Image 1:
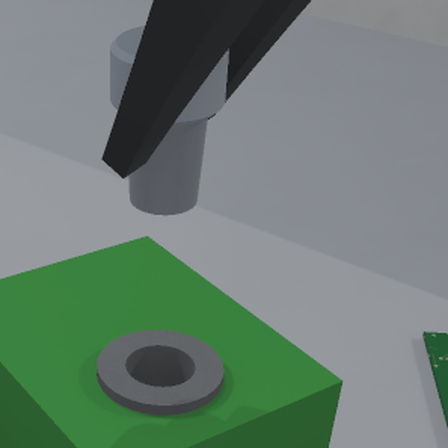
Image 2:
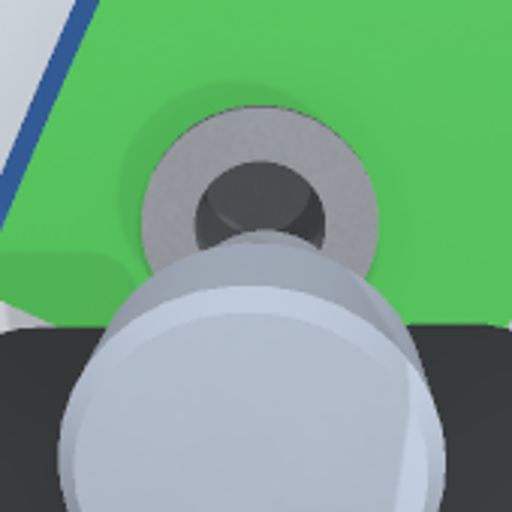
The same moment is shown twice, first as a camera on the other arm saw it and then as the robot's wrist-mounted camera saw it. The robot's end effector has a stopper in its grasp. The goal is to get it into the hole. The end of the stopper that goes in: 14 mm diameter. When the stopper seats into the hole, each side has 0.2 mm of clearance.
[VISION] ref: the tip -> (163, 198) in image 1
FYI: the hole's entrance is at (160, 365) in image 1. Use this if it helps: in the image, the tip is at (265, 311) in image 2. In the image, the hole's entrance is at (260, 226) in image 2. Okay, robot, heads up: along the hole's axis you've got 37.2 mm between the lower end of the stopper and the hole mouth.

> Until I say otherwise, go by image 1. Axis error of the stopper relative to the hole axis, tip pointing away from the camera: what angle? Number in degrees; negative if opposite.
2
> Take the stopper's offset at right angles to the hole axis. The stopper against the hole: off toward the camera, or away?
away
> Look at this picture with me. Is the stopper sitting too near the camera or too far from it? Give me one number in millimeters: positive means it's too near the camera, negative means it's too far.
-0.9 mm
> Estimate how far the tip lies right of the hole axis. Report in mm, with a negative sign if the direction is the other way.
-1.5
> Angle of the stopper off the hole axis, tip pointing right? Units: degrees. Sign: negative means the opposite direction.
1
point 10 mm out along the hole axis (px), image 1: (163, 325)
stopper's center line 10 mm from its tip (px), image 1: (165, 147)
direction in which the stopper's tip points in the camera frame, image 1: [0.00, 0.78, 0.62]
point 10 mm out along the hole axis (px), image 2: (261, 247)
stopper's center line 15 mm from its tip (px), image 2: (258, 383)
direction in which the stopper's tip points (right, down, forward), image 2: [0.05, -0.28, 0.96]
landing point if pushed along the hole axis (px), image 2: (260, 211)
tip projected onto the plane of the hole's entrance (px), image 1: (153, 362)
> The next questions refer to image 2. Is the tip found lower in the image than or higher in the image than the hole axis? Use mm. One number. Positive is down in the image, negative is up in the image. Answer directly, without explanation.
-1.7
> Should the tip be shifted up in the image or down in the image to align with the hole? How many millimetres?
1.7 mm down
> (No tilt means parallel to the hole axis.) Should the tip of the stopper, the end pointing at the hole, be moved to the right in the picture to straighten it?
No
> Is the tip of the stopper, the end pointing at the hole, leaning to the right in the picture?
Yes
